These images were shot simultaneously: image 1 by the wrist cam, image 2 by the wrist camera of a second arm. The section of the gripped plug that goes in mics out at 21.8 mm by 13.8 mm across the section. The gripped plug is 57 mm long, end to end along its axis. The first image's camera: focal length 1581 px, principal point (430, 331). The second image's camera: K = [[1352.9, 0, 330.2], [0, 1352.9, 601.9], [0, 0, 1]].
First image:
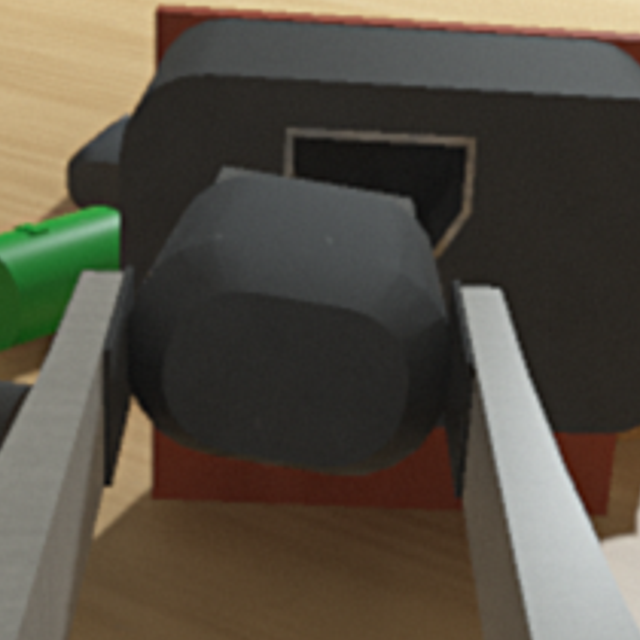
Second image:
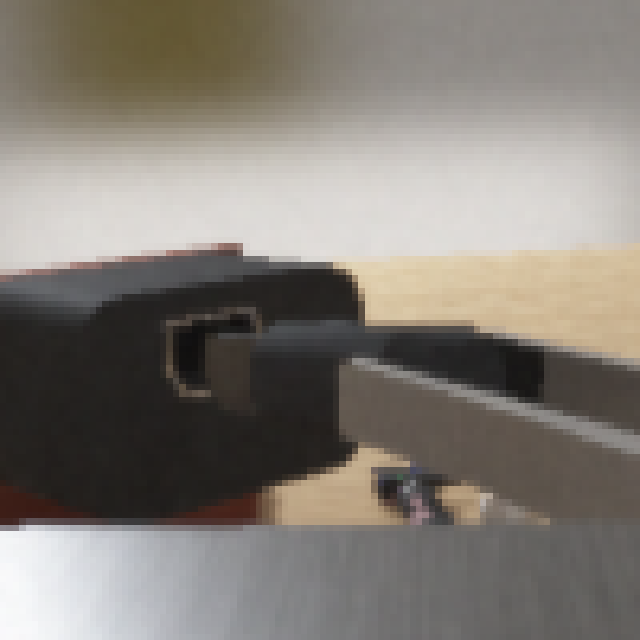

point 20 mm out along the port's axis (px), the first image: (381, 239)
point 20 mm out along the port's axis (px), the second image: (275, 364)
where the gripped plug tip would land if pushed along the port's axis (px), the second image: (181, 358)
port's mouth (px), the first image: (378, 194)
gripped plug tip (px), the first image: (308, 240)
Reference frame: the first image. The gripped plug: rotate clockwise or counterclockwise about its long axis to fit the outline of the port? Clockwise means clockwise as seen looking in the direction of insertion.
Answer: counterclockwise
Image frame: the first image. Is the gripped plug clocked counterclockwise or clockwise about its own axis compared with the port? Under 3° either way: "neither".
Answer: clockwise
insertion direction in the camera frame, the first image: [-0.05, -0.35, 0.94]
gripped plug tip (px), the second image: (251, 371)
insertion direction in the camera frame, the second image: [-0.68, -0.24, 0.70]
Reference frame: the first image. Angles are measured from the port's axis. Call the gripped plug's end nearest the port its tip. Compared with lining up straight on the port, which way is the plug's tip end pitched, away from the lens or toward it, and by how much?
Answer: Away from the lens, 5°
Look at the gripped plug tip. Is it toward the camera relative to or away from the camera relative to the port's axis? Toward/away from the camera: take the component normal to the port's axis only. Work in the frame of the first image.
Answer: toward
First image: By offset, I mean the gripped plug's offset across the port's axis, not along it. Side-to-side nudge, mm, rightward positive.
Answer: 8.6 mm
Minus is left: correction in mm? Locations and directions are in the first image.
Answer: 8.6 mm
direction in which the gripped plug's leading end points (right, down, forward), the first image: [-0.04, -0.26, 0.97]
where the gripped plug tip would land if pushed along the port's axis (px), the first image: (311, 189)
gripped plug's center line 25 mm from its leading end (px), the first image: (300, 290)
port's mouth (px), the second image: (214, 353)
